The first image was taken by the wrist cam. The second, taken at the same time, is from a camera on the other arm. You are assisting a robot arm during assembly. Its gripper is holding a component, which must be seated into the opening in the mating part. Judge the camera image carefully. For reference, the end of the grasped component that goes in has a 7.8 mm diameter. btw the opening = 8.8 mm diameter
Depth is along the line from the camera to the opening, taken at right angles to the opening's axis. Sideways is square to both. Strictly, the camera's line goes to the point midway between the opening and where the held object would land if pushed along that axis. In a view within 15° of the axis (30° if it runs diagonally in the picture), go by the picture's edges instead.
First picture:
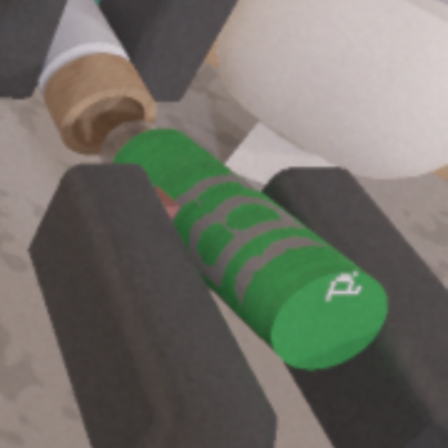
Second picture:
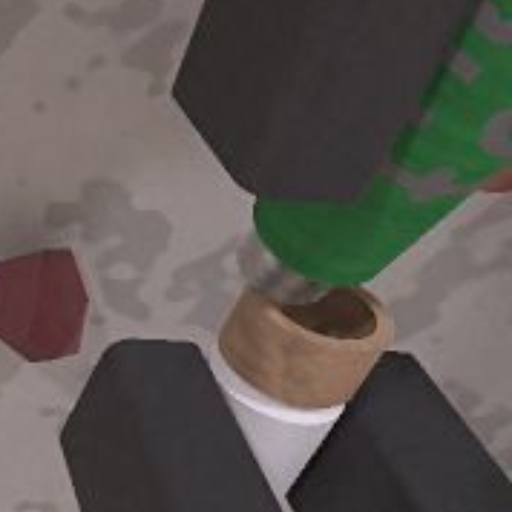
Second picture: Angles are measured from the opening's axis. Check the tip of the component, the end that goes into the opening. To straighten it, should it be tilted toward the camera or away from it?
Toward the camera
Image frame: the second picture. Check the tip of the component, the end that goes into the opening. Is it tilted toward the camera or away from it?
Away from it
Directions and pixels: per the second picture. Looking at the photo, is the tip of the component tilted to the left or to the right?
To the left.
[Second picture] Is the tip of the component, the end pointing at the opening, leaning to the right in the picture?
No
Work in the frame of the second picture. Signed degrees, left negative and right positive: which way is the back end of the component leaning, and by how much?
+11°
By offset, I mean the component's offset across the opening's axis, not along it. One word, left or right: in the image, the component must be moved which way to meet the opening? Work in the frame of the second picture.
right
